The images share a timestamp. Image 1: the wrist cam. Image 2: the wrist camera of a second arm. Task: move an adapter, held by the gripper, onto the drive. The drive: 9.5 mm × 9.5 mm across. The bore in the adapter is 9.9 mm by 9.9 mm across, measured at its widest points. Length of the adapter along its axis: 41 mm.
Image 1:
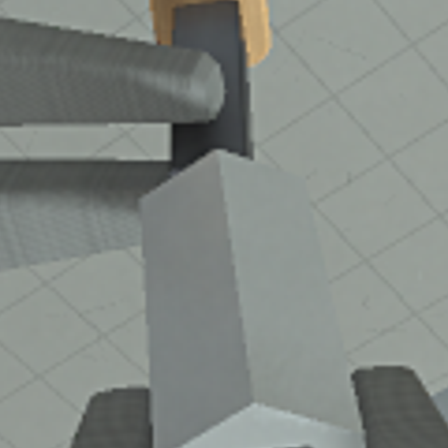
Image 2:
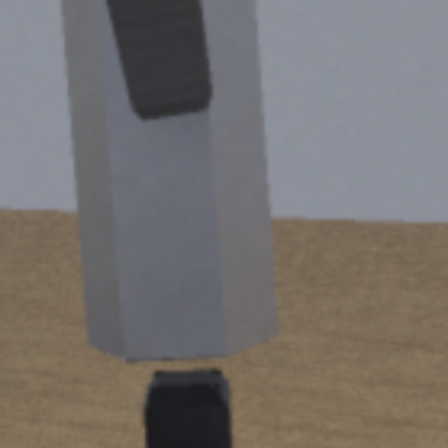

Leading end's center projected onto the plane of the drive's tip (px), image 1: (226, 206)
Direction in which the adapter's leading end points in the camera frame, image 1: [-0.08, -0.48, 0.87]

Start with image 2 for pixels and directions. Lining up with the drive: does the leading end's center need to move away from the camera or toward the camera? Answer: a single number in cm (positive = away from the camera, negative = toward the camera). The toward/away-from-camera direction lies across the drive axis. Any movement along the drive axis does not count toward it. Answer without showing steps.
-0.15

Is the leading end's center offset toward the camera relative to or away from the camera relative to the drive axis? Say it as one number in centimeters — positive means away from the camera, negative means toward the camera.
0.15
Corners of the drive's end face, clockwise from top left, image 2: (153, 368), (220, 365), (220, 386), (149, 389)
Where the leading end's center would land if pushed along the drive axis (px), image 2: (184, 373)
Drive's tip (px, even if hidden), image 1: (213, 208)
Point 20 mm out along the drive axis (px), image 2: (173, 201)

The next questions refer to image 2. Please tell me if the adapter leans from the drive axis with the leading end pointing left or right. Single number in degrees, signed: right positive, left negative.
0
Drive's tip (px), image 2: (185, 377)
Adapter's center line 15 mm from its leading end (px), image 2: (172, 210)
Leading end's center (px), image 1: (226, 225)
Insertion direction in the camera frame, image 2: [0.08, 0.99, 0.12]
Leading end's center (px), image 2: (182, 342)
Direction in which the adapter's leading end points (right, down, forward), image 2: [0.08, 1.00, 0.05]
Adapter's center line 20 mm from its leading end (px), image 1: (243, 340)

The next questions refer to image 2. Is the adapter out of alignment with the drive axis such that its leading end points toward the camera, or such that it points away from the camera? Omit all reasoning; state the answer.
Toward

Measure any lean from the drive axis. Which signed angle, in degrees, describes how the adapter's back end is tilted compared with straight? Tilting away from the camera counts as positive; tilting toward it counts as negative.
+4°
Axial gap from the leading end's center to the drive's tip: 0.36 cm

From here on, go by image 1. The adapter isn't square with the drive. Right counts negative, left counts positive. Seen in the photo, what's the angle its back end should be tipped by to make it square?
4°

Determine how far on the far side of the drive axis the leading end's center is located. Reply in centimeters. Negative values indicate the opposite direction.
-0.03
